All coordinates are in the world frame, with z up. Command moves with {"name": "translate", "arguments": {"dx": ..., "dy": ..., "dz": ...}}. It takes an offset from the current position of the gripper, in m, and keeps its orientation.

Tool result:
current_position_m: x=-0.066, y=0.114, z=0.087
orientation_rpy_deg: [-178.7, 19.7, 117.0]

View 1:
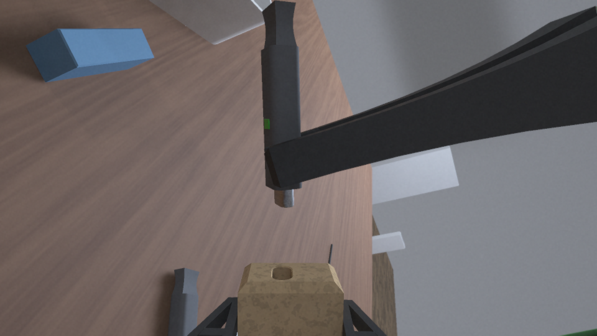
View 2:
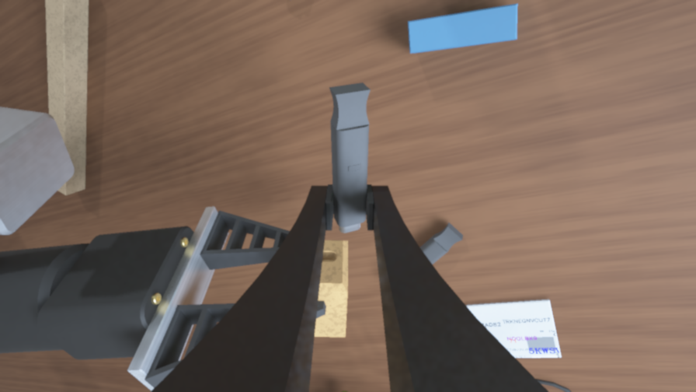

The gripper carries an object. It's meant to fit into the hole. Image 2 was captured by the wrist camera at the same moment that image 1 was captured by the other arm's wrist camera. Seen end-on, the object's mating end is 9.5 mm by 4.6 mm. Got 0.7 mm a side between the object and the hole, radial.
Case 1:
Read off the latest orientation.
[-178.7, 19.7, 117.0]
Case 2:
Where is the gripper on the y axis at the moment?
0.114
